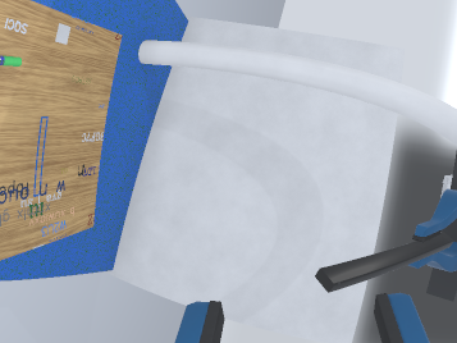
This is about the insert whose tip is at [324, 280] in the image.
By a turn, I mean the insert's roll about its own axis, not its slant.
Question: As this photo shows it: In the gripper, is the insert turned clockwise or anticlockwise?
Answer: Clockwise
